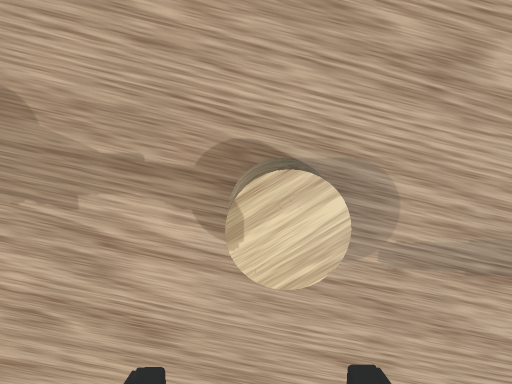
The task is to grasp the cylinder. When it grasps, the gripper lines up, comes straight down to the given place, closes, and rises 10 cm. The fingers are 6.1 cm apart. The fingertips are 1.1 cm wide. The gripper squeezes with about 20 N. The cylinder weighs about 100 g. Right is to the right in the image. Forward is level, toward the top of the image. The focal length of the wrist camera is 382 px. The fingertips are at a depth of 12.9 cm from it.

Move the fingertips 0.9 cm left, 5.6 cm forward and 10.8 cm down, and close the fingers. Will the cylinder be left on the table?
Yes
